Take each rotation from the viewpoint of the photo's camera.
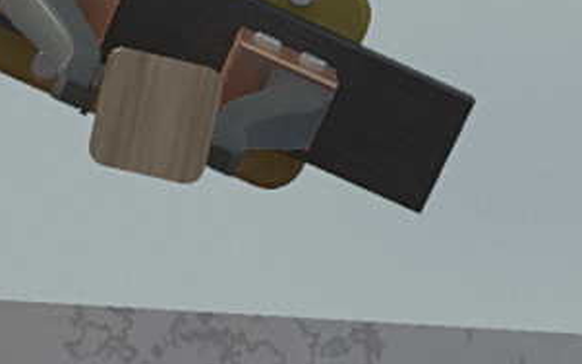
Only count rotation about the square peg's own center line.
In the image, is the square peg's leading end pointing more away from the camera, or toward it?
toward

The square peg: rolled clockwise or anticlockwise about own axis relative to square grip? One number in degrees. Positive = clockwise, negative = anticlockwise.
-11.1
